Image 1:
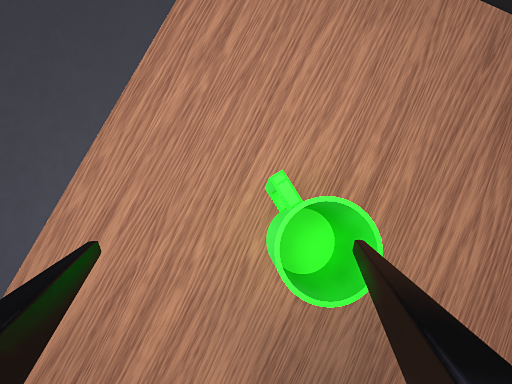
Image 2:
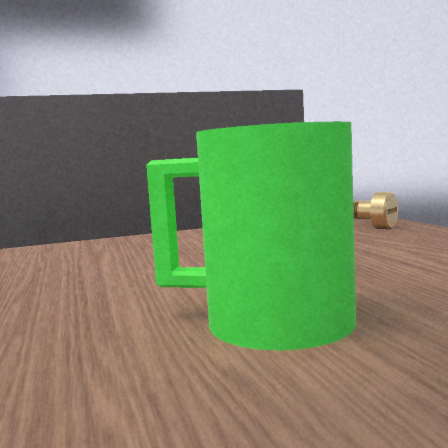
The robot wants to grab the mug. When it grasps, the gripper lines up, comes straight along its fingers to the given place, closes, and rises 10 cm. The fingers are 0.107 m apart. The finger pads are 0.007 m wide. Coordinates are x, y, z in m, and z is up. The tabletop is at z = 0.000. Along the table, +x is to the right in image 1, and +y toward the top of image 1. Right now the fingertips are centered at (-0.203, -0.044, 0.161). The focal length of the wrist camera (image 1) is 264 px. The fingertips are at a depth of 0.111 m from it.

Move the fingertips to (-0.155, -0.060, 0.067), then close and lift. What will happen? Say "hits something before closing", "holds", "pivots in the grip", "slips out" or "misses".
holds
